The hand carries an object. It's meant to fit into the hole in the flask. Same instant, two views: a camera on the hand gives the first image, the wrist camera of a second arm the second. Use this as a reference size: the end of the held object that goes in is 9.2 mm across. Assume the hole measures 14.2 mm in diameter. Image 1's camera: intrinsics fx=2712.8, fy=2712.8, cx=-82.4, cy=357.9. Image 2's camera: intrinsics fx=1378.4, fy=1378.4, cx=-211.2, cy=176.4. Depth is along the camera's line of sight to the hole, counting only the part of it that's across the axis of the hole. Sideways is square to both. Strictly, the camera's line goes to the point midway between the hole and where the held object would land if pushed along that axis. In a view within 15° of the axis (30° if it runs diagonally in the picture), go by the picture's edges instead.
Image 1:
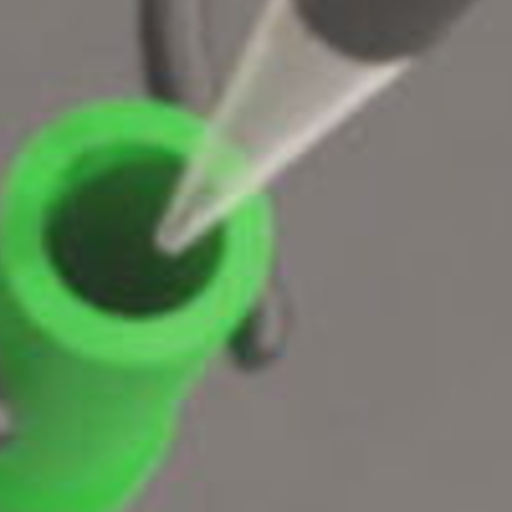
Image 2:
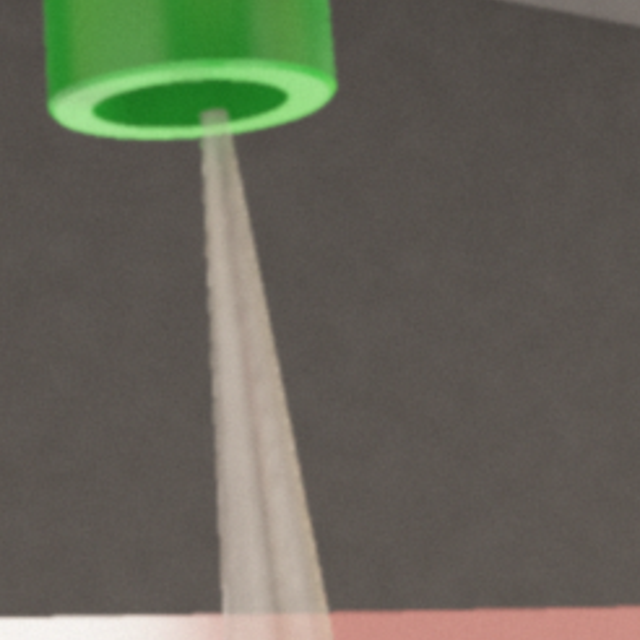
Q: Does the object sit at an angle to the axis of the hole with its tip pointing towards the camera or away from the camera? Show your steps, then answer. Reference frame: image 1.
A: Tip at (169, 238)
30 mm back along its center line: (267, 116)
If it were straight, that would be at (238, 116)
The difference has a component of 13.4 px away from the camera
At about 14.88 px/mm, that's 13.4 / 14.88 = 0.9 mm
Its tail end leans asin(0.9 / 30) = 2° that way, so its tip points towards the camera
Final answer: Towards

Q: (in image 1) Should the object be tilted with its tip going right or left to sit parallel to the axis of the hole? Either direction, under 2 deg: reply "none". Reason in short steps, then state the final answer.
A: Tip at (169, 238)
30 mm back along its center line: (267, 116)
If it were straight, that would be at (238, 116)
The difference has a component of 25.3 px right
At about 15.76 px/mm, that's 25.3 / 15.76 = 1.6 mm
Its tail end leans asin(1.6 / 30) = 3° that way, so its tip points left
Final answer: Right
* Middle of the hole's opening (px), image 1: (134, 229)
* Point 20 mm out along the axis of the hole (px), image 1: (173, 151)
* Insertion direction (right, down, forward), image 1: [-0.05, 0.22, 0.97]
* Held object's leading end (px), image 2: (213, 113)
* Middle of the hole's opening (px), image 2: (188, 105)
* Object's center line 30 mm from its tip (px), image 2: (263, 523)
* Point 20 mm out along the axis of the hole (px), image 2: (206, 377)
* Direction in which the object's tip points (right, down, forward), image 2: [-0.06, -0.98, 0.20]
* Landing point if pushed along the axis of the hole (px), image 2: (213, 110)
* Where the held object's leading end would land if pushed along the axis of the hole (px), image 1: (169, 239)
